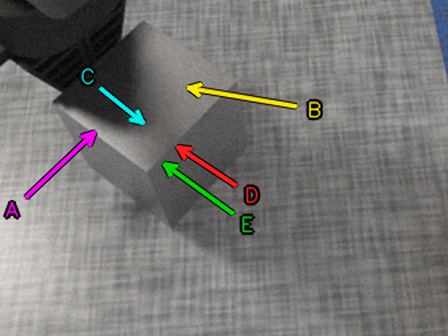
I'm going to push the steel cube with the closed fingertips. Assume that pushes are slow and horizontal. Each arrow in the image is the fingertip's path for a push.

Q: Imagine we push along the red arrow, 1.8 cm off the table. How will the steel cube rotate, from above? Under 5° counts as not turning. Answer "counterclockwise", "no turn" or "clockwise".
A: no turn
